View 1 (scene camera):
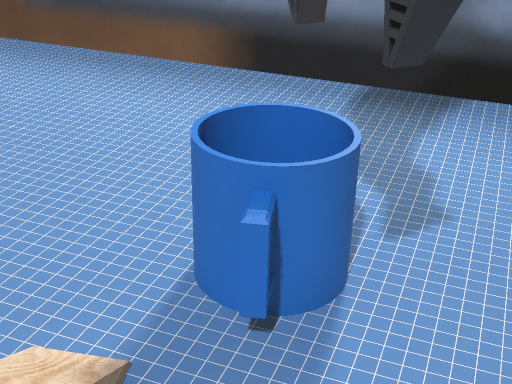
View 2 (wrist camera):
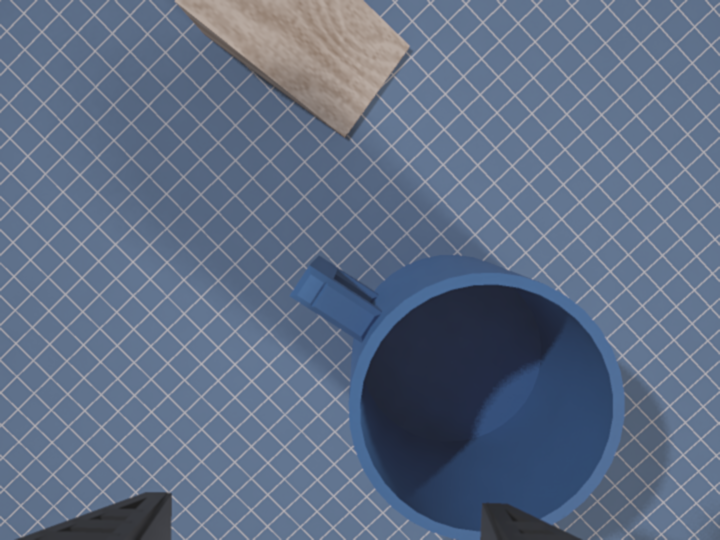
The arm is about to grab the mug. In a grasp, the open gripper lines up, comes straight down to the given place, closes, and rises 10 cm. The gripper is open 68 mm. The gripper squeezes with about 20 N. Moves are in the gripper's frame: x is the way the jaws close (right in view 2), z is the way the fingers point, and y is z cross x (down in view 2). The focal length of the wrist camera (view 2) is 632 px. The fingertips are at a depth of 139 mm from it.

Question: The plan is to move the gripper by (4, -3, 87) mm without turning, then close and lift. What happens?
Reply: It's held firmly, and lifts cleanly.
